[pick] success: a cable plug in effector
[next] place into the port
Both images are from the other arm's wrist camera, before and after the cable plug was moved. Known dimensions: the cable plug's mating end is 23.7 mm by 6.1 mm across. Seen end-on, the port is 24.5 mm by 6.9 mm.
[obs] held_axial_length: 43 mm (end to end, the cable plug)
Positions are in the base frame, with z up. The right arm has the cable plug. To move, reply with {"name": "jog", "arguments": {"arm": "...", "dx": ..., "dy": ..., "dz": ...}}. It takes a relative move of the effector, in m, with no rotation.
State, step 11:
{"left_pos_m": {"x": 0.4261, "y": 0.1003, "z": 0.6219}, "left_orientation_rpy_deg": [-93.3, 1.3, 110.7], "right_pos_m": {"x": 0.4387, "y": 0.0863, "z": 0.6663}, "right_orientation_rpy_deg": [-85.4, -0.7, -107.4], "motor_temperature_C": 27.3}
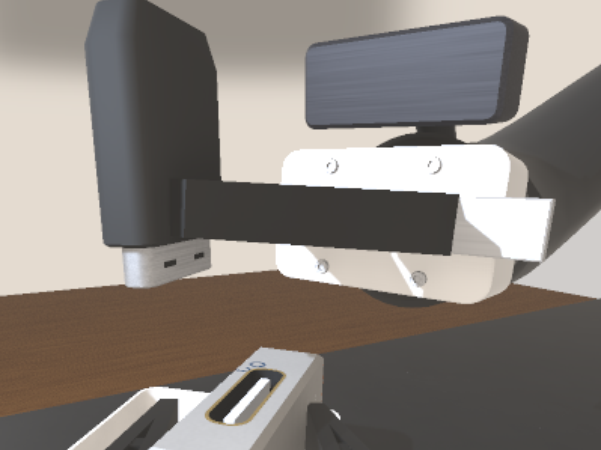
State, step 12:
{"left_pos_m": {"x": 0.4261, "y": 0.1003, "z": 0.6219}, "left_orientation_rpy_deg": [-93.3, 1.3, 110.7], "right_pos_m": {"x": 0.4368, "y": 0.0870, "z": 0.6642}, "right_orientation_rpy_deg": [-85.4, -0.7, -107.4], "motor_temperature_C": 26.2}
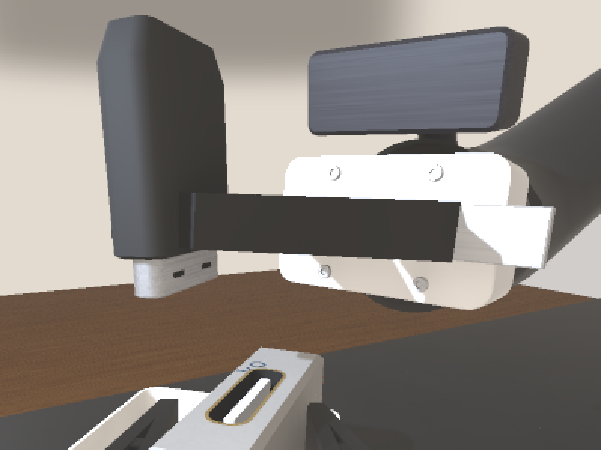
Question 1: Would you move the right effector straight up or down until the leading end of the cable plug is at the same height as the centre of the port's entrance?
{"name": "jog", "arguments": {"arm": "right", "dx": 0.0000, "dy": 0.0000, "dz": -0.0180}}

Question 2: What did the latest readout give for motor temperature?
26.2 C

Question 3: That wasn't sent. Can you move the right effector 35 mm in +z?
{"name": "jog", "arguments": {"arm": "right", "dx": 0.0000, "dy": 0.0000, "dz": 0.0350}}
